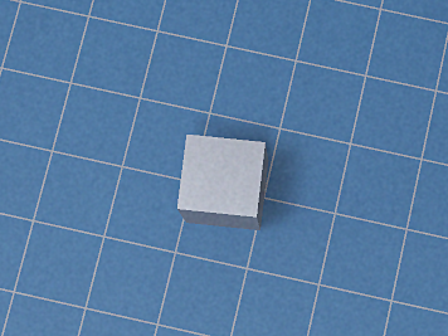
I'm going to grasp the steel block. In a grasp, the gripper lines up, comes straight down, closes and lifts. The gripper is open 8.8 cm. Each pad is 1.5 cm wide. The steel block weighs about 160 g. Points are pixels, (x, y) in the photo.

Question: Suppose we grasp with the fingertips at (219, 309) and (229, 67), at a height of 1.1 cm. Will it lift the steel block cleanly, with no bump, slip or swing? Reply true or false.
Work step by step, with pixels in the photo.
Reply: Way in: clear.
The fingers overlap it by 1.8 cm from their tips.
Width at the pads: 2.6 cm
Once gripped, the pads press on it head-on.
Weight: about 160 g
Center of mass: (224, 183), 0.0 cm horizontally from the middle of where it's gripped
The pads can hold that.
Answer: true
